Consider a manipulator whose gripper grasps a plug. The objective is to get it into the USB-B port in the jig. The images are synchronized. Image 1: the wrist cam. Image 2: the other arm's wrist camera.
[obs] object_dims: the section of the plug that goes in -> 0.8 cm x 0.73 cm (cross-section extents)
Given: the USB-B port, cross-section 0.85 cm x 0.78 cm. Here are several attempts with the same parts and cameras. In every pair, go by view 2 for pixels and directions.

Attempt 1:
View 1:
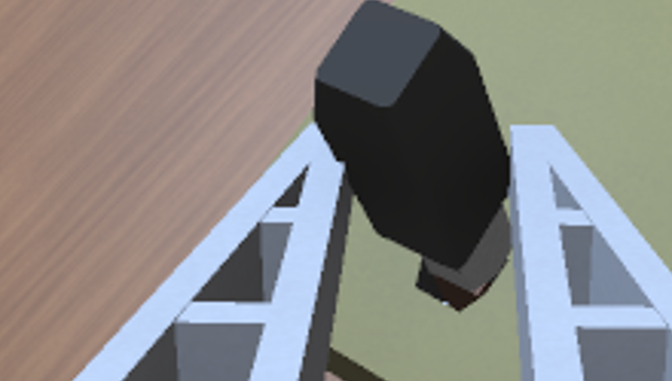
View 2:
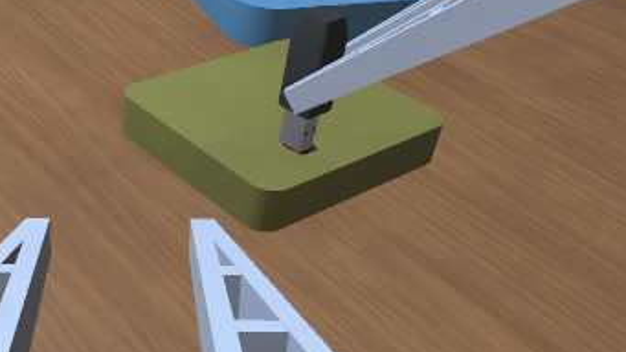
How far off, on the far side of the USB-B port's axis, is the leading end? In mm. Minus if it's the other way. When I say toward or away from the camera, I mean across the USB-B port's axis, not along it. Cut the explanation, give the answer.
+1
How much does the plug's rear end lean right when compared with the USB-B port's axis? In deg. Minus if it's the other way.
0
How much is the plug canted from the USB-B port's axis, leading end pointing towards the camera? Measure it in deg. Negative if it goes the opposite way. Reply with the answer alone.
0
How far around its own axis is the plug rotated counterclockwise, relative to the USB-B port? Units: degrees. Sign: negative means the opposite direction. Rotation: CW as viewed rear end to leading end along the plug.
+3
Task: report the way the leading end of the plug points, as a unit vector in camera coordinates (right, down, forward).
[-0.04, 0.79, 0.62]

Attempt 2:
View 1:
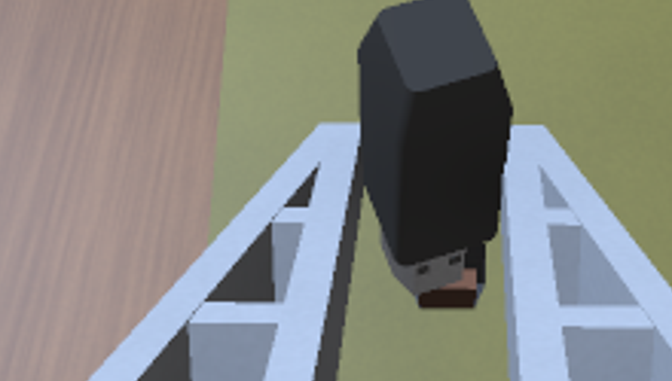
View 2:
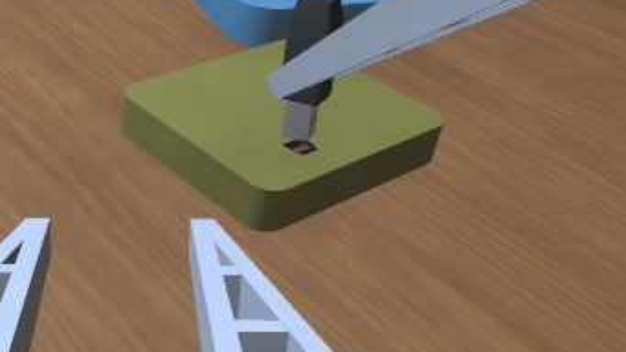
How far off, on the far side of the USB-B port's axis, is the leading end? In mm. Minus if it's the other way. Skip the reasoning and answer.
-2
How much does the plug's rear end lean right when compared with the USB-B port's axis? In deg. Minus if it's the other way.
-3
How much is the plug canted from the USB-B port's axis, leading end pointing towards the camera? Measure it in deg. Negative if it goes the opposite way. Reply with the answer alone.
+5
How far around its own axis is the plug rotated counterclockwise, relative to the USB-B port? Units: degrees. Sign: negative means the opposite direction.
+21
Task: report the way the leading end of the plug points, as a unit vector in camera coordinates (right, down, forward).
[-0.01, 0.84, 0.54]

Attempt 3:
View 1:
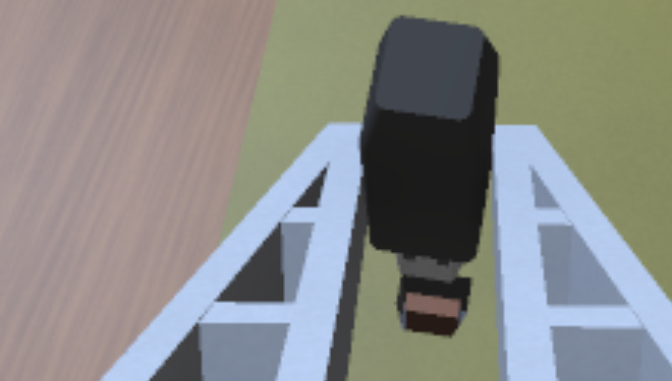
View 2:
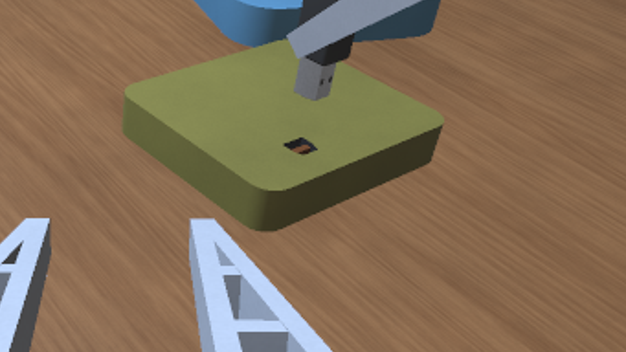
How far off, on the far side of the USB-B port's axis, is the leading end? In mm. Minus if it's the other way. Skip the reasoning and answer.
0
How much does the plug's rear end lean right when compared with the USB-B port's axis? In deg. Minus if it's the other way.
0
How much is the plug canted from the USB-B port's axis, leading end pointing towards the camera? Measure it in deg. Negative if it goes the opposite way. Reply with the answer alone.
0
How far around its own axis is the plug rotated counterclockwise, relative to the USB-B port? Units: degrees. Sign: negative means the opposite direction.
0
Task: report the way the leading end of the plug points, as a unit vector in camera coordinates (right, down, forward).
[-0.04, 0.79, 0.61]

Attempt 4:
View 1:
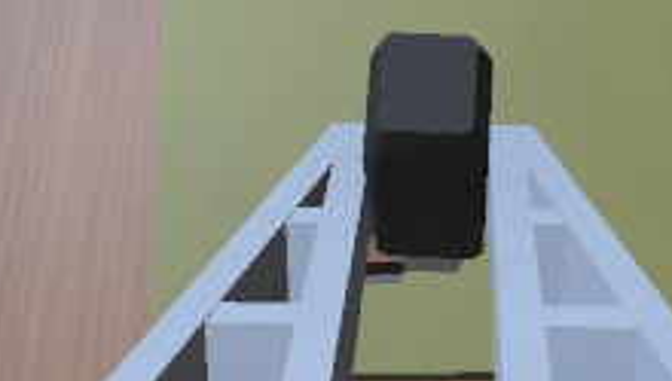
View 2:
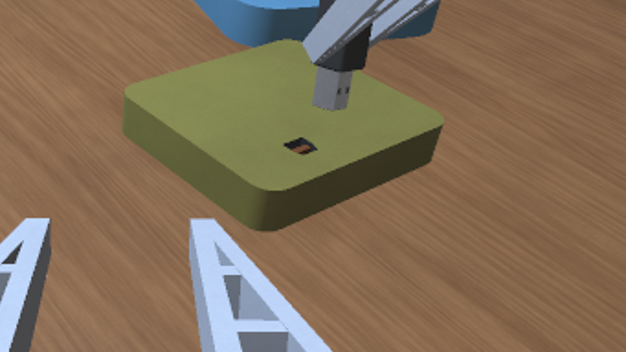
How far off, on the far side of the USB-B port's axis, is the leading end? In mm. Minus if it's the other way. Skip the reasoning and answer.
+6
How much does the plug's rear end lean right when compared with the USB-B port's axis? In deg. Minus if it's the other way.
-4
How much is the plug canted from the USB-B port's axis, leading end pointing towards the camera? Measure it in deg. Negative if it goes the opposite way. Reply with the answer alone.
+11
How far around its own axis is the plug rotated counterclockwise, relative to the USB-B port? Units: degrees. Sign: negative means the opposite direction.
-2
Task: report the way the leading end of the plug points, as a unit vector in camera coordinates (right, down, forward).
[-0.04, 0.89, 0.45]

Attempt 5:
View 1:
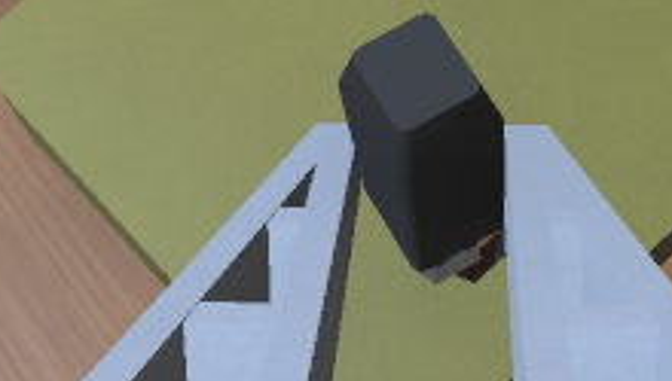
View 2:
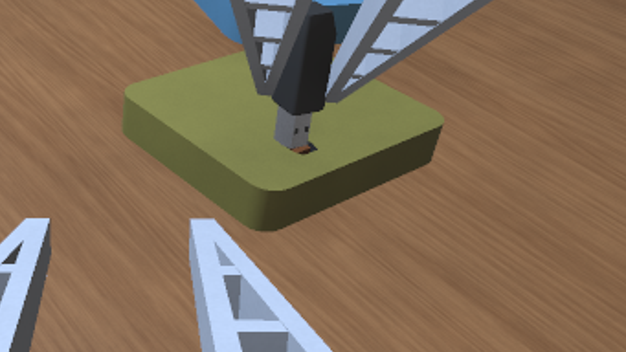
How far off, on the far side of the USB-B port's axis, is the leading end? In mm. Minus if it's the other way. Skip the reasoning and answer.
-2
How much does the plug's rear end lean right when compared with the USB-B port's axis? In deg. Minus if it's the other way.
-3
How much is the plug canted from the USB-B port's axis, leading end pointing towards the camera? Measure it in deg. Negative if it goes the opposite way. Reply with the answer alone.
+2
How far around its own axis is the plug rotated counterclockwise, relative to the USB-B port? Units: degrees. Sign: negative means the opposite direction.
-13
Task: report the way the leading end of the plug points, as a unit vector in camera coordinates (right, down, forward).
[0.00, 0.82, 0.58]
